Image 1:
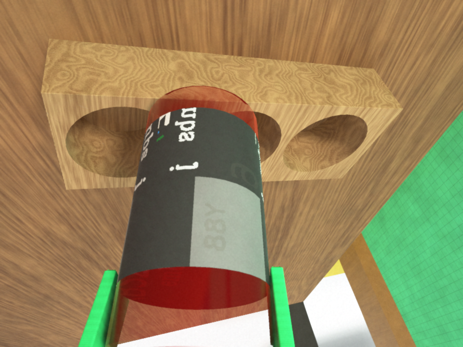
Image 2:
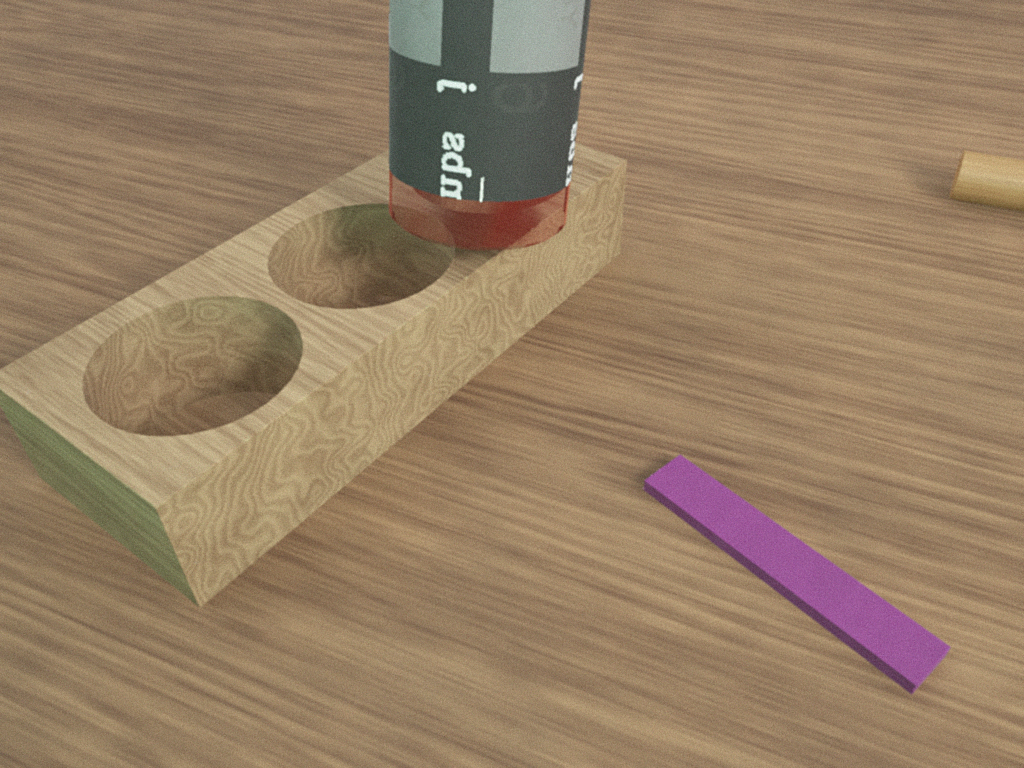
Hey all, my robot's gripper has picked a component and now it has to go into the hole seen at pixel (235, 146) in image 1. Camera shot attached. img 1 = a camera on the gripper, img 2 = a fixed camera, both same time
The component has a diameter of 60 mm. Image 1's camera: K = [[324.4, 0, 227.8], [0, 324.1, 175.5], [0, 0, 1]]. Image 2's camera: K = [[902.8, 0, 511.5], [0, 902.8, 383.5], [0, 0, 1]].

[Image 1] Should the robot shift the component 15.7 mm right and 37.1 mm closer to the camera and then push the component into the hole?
No. That move goes the wrong way. Swing the component's tail end 12 deg right and 3 deg farther from the camera, pivoting on its leading end. Move the component 15.7 mm right and 37.1 mm farther from the camera. Then slide it straight in.
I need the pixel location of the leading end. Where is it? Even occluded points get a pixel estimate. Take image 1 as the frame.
(203, 126)
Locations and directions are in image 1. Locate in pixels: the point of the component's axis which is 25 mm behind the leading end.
(201, 162)
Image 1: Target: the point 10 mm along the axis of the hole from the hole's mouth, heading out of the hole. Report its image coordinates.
(238, 158)
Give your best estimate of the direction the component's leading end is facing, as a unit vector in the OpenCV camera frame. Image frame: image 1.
[-0.01, -0.82, 0.57]
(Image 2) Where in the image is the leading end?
(477, 217)
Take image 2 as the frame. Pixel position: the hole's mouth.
(361, 252)
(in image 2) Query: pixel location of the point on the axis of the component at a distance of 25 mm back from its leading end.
(481, 144)
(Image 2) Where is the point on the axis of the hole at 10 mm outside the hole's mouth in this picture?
(357, 227)
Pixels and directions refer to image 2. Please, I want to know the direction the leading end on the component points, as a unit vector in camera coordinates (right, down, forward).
[-0.07, 0.85, 0.52]
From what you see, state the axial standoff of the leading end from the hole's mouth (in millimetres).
9.4
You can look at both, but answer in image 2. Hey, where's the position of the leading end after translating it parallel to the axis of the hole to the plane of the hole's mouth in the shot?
(478, 240)
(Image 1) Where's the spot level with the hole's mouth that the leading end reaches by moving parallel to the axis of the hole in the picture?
(200, 114)
